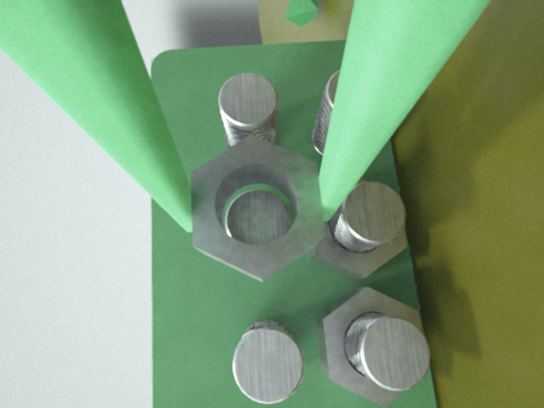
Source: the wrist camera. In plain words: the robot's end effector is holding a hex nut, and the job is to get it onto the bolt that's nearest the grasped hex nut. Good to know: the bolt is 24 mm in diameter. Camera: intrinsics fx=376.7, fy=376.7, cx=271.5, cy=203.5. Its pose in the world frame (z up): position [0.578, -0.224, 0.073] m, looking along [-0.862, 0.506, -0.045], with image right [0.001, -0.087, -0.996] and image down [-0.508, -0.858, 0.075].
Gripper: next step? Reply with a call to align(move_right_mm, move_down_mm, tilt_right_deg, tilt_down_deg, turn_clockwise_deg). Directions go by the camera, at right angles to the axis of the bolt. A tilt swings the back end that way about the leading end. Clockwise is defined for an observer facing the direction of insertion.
align(-0.3, 0.3, 1, 0, 0)
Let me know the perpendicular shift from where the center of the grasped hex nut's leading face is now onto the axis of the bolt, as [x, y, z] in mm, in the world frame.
[-0.1, -0.2, 0.3]
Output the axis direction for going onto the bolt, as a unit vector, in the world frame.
[-0.96, 0.28, 0.00]
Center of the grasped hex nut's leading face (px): [258, 217]
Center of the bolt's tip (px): [257, 219]
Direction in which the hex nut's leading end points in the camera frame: [-0.01, 0.25, 0.97]
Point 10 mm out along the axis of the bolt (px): [257, 213]
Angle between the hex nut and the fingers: 13 degrees
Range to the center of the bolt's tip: 13.3 cm
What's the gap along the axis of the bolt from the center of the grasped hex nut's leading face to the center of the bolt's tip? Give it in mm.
Hard to tell from nearly end-on: roughly 0 to 12 mm. A look from the side would help.
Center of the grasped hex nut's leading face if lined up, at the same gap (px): [257, 218]
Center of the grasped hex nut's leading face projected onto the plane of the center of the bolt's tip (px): [258, 219]
